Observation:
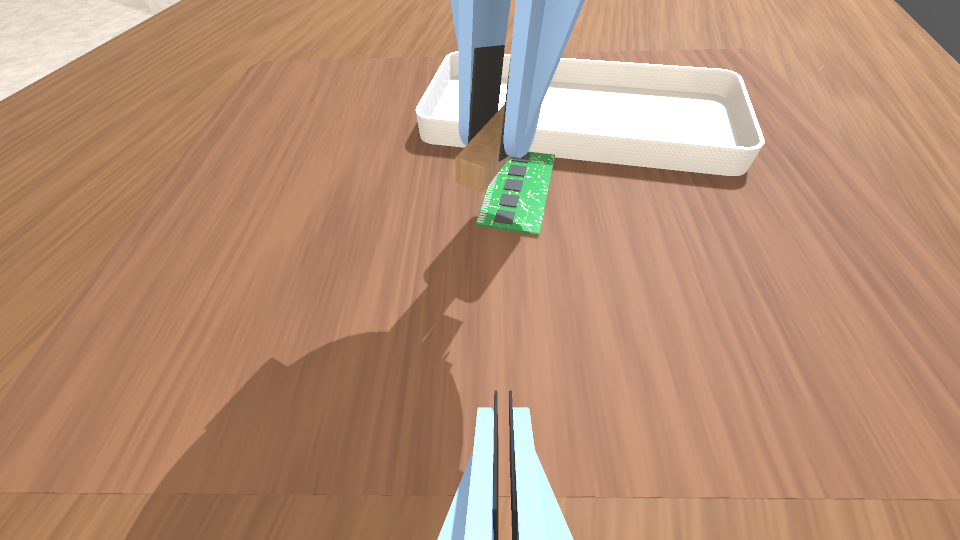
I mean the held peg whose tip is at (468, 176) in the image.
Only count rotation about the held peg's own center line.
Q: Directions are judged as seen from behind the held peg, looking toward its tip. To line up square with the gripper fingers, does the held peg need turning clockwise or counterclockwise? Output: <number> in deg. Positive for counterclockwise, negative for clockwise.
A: -6

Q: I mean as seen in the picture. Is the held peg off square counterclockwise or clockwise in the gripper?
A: clockwise

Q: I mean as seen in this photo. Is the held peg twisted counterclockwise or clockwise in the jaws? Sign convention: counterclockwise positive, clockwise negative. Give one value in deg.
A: -6

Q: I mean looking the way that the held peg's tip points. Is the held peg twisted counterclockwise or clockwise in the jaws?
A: counterclockwise
